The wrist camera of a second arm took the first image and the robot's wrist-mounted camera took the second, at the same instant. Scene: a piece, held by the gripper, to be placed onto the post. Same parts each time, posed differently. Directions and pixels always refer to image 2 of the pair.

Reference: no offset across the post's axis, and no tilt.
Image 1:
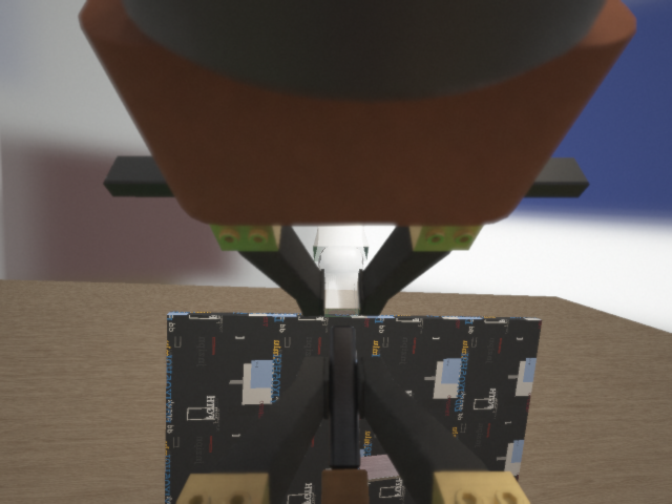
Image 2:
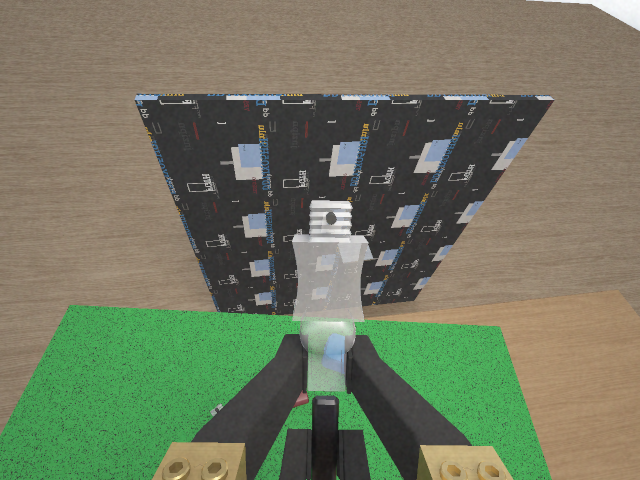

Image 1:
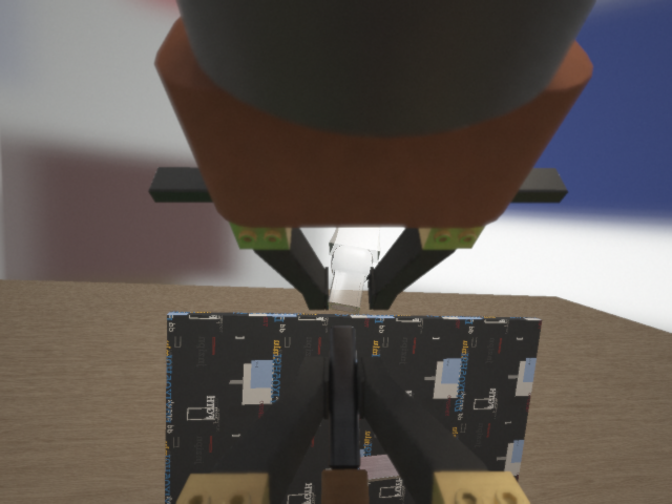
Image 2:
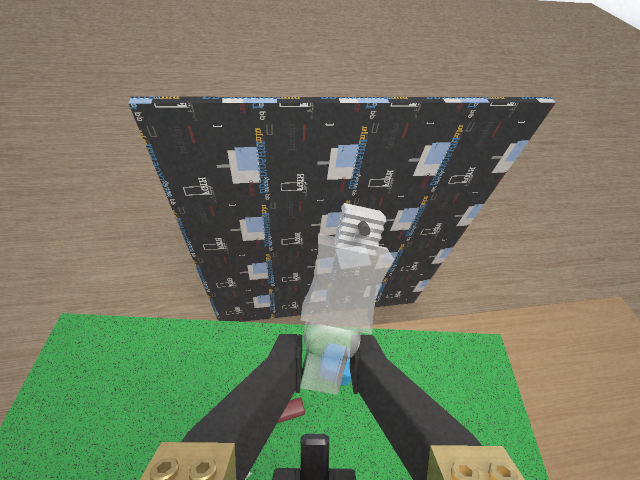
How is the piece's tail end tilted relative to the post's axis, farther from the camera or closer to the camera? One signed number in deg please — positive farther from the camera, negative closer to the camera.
-4

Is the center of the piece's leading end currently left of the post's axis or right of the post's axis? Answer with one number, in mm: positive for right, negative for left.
+1.1

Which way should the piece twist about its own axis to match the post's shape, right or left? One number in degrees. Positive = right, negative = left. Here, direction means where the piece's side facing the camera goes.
0

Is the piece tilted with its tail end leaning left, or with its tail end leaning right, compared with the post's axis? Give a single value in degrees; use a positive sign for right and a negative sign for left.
+11

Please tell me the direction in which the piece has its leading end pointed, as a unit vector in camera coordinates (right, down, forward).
[-0.21, 0.94, 0.27]

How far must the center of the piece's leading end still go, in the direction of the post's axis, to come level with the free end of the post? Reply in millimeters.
13.7 mm

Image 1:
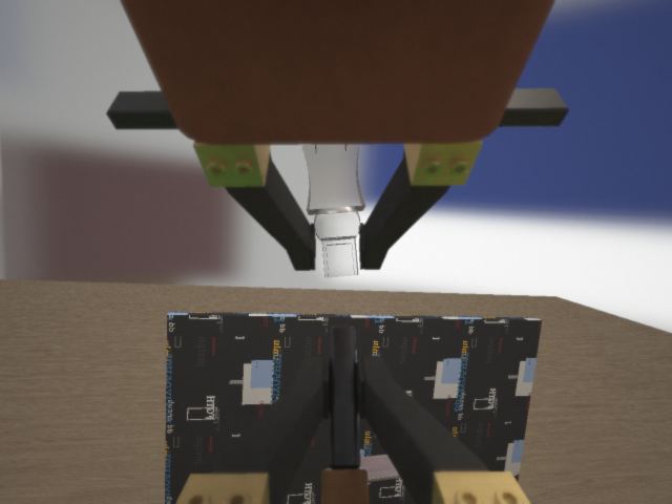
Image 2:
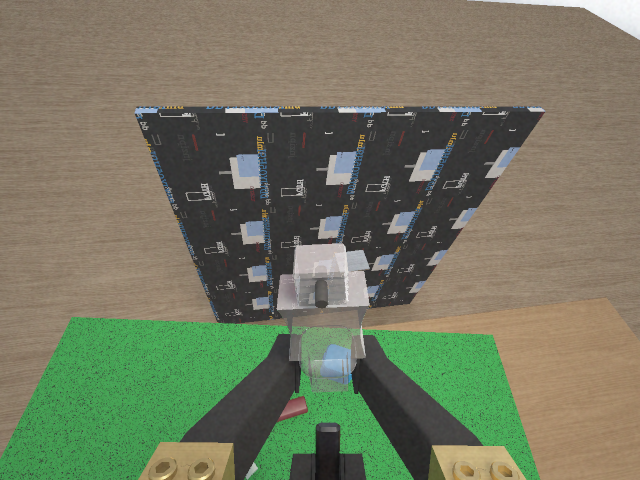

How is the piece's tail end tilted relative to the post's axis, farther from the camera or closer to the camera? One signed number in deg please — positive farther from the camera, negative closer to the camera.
-30

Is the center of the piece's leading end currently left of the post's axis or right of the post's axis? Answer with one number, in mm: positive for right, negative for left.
+0.2

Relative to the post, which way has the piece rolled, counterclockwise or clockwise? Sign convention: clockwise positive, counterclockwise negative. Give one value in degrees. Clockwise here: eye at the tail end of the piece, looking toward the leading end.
+1

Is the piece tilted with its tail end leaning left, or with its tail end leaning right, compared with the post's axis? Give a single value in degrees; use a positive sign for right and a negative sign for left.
-3

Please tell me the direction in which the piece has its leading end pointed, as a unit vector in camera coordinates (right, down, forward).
[0.06, 0.75, 0.66]

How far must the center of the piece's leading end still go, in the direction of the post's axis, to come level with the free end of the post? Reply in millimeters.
23.0 mm

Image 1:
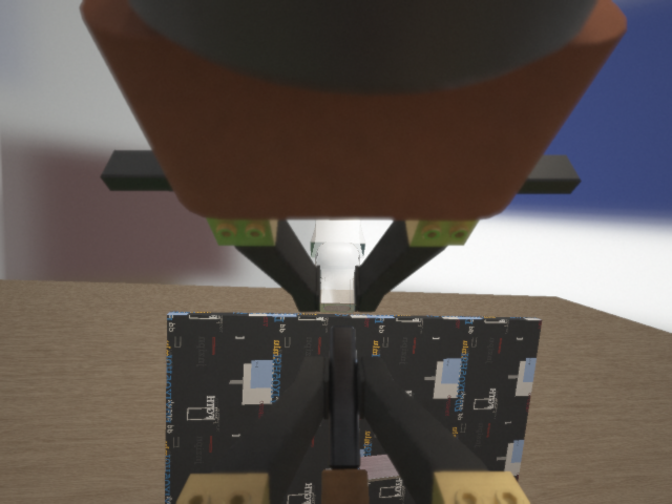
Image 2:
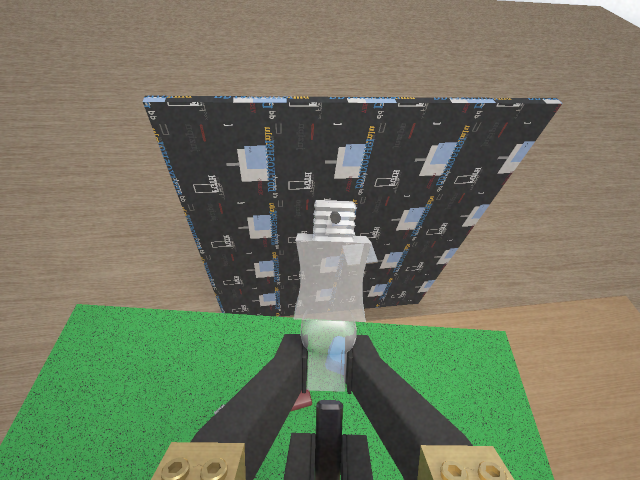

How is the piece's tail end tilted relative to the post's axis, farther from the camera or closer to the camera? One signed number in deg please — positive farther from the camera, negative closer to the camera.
+1

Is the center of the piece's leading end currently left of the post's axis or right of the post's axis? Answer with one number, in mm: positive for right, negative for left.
-2.0

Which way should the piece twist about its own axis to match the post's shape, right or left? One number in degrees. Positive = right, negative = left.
-1

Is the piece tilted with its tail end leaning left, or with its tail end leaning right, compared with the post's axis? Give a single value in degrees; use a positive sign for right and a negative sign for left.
+1

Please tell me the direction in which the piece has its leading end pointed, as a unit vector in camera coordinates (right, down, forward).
[-0.04, 0.98, 0.20]

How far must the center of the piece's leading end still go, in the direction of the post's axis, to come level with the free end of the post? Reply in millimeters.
8.3 mm

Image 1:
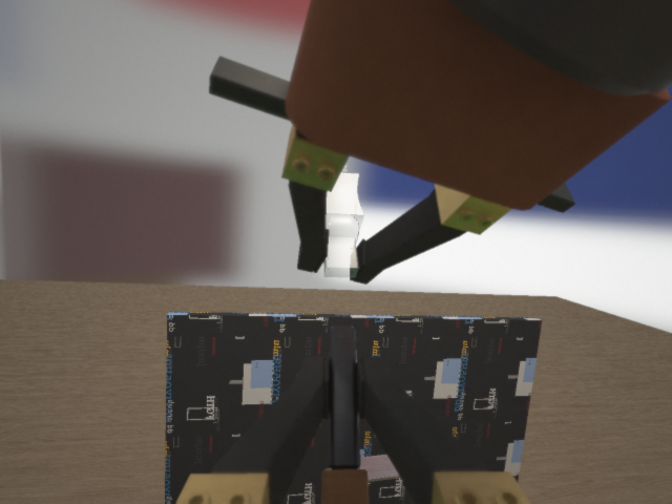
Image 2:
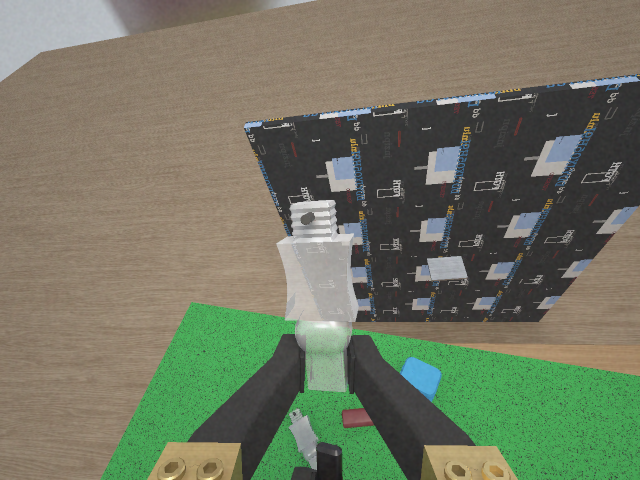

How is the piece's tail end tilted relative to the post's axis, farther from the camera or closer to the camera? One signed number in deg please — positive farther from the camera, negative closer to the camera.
0

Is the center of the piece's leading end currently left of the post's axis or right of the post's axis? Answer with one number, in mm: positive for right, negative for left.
+0.7

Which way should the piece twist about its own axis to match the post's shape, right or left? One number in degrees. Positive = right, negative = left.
-7

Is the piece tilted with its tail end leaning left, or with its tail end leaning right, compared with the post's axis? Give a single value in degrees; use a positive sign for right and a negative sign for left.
-3

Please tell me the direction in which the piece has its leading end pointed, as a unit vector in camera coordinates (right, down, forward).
[0.08, 0.98, 0.20]

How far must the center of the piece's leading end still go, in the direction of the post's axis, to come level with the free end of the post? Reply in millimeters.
27.3 mm

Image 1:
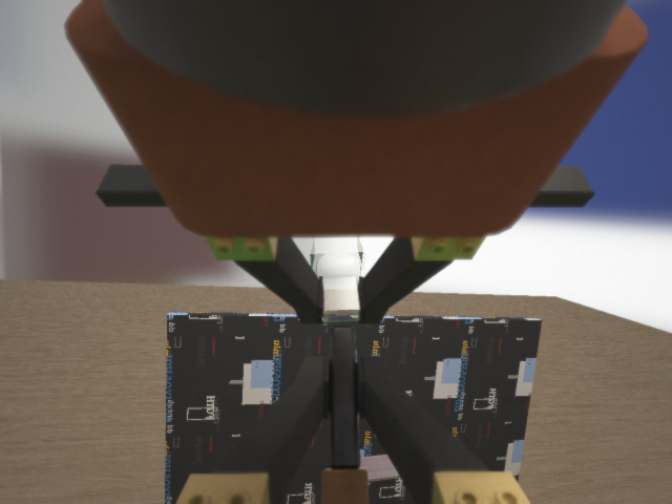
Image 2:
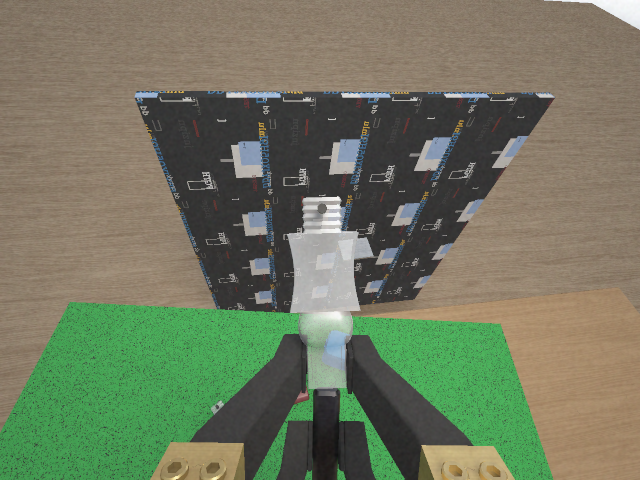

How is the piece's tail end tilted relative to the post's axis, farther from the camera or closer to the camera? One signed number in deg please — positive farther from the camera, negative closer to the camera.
+9

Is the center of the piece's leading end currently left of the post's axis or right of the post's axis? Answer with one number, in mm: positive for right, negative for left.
+0.1

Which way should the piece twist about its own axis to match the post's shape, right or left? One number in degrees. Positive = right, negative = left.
0

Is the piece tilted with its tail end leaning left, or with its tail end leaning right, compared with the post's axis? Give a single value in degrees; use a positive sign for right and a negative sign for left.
-3

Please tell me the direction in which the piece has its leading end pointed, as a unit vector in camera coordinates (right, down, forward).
[0.03, 1.00, 0.05]

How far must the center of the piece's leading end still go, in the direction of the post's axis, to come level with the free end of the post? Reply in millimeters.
3.9 mm
